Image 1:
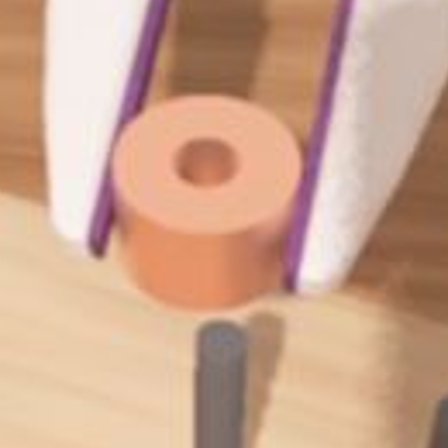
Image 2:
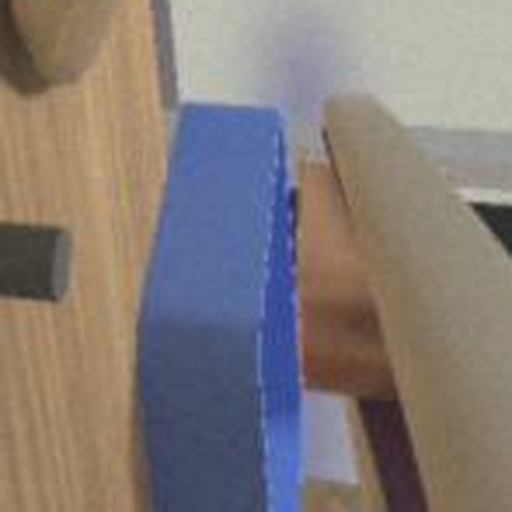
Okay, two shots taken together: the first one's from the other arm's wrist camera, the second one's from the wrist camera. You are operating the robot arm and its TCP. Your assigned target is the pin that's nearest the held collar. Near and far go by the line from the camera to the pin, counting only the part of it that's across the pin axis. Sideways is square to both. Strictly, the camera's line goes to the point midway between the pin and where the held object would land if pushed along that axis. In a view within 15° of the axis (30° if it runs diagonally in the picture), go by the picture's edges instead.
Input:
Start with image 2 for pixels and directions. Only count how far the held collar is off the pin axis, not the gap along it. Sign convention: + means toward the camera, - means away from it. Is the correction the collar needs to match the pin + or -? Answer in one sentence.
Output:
The correction is +.

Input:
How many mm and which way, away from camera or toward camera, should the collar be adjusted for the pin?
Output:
3.6 mm toward the camera.

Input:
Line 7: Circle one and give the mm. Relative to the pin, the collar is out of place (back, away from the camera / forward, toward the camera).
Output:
Back, away from the camera, 3.6 mm

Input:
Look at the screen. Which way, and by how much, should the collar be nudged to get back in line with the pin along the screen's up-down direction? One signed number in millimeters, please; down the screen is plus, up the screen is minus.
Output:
+1.5 mm

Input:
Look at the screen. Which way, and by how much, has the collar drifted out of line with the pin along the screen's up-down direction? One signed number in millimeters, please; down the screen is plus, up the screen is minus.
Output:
-1.5 mm

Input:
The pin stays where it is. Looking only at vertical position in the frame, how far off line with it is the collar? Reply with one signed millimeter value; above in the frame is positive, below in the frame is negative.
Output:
+1.5 mm
